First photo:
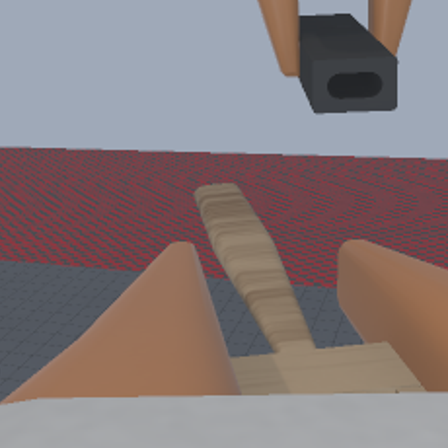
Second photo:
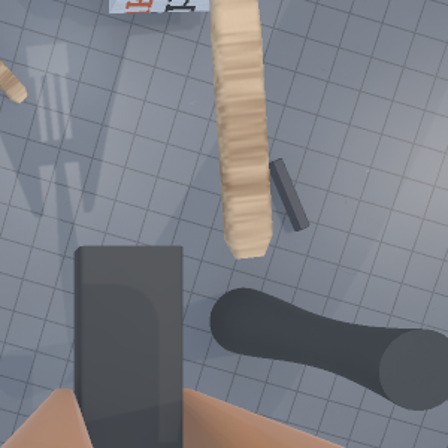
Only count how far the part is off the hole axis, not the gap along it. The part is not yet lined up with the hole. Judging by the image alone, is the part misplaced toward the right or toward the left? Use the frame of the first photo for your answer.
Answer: Toward the left
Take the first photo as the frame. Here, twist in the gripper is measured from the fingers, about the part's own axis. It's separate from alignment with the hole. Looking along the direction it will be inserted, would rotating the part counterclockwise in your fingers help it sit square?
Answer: No
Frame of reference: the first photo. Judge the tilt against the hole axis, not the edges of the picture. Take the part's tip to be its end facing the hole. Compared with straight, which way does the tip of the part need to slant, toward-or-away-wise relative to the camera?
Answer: Toward the camera
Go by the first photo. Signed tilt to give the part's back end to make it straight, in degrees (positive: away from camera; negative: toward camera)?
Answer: +6°
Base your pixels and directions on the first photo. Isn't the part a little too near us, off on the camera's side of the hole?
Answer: No
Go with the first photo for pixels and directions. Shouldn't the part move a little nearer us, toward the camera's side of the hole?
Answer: Yes
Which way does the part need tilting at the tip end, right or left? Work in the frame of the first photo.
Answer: Right
